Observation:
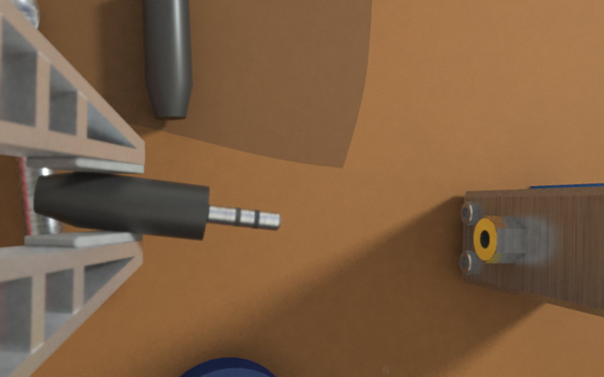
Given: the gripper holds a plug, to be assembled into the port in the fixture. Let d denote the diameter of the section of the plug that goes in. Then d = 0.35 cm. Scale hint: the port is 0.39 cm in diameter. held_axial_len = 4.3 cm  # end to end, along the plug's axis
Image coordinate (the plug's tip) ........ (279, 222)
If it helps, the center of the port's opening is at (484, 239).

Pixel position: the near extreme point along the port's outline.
(490, 239)

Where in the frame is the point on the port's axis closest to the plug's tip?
(278, 235)

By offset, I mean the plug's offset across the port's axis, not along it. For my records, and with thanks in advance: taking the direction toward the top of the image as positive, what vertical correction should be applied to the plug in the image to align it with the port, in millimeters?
-2.5 mm

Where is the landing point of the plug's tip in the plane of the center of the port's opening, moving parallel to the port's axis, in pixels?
(487, 227)

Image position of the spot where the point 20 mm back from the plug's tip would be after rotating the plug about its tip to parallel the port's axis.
(171, 219)

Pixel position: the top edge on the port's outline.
(484, 229)

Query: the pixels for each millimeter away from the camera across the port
2.6

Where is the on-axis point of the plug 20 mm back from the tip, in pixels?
(172, 209)

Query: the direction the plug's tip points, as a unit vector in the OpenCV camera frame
[0.97, 0.13, 0.23]

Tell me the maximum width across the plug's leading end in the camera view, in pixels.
13

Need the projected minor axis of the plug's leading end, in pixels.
3

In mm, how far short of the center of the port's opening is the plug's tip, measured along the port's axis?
43.9 mm

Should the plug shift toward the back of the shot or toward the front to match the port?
Toward the back

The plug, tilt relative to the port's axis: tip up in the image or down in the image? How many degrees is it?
5.0° down
